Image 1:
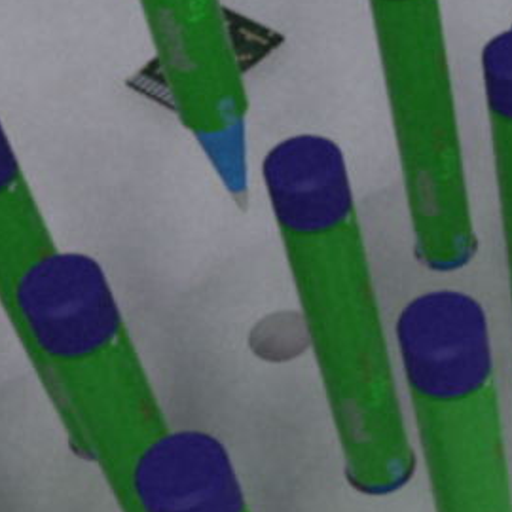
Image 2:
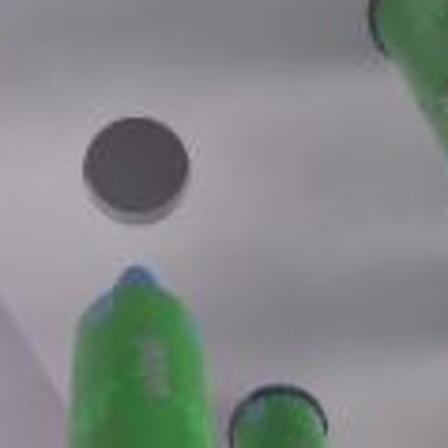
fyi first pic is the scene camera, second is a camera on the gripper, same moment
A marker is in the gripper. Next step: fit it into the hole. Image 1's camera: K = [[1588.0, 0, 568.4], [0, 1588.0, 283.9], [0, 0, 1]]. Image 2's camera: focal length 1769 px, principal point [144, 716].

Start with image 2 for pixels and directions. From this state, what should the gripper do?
It's lined up and straight, so slide it straight in.
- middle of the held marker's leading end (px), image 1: [244, 209]
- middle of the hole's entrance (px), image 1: [281, 335]
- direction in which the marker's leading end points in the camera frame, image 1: [0.05, 0.65, 0.76]
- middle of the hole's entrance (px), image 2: [136, 172]
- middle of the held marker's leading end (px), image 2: [136, 263]
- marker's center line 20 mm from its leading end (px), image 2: [137, 333]
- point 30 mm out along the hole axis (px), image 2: [136, 253]
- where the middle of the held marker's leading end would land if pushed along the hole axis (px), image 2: [136, 170]
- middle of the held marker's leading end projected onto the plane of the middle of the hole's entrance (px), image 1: [282, 335]
